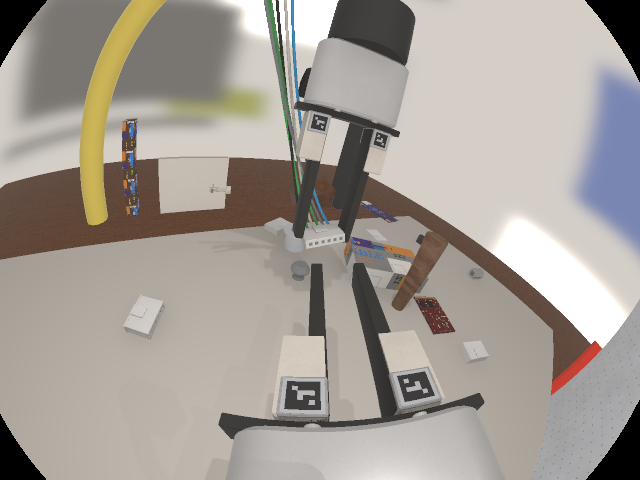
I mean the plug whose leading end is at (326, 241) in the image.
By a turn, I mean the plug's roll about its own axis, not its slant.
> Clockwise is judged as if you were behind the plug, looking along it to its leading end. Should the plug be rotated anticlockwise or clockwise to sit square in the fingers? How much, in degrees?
16° anticlockwise

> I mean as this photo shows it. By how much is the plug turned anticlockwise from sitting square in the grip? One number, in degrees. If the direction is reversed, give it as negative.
16
